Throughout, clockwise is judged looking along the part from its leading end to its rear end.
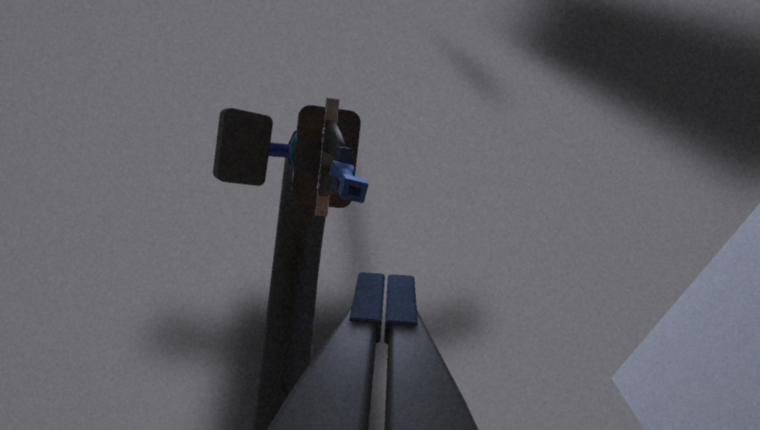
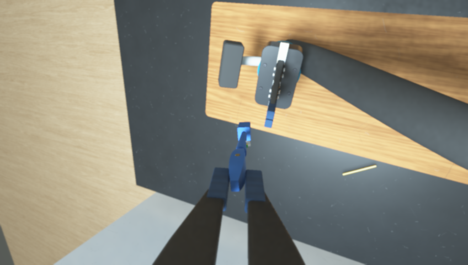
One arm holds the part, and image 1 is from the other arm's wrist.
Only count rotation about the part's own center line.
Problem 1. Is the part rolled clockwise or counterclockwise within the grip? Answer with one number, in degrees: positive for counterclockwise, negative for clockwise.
-8
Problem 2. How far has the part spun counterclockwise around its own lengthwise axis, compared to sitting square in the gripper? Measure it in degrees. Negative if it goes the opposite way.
-8
